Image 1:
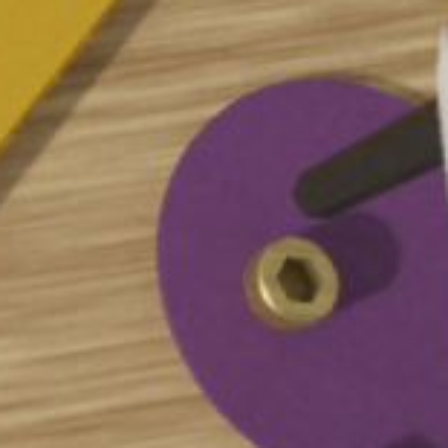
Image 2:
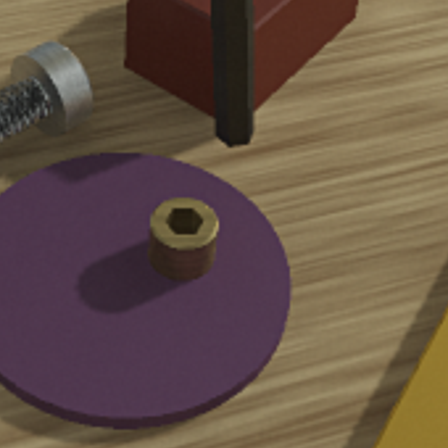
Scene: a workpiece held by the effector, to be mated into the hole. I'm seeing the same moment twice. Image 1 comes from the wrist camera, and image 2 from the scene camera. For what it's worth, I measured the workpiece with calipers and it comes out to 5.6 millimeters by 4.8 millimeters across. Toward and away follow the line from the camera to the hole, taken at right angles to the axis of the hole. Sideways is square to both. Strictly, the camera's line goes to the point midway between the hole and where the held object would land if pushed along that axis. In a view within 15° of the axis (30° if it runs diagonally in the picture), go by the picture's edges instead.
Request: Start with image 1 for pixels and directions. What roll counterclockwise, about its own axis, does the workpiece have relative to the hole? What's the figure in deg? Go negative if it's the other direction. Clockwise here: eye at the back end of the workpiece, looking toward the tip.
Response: 5
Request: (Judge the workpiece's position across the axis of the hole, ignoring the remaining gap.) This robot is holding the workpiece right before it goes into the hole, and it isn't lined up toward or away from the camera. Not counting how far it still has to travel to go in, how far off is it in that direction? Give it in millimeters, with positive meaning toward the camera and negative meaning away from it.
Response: +2 mm
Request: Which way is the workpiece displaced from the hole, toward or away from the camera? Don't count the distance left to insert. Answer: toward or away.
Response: toward
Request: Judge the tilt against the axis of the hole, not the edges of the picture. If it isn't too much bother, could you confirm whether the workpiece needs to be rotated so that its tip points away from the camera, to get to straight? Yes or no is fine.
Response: Yes
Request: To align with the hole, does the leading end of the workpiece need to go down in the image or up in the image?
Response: down
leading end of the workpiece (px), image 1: (313, 196)
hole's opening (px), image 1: (299, 279)
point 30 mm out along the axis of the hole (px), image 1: (381, 243)
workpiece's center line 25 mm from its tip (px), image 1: (415, 143)
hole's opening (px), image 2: (184, 221)
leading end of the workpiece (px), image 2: (235, 134)
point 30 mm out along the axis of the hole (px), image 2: (197, 75)
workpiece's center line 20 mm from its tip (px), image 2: (232, 29)
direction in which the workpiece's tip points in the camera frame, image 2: [0.04, 0.76, 0.65]
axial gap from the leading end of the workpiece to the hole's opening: 24 mm
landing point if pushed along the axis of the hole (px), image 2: (222, 247)
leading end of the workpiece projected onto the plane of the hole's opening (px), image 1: (257, 230)
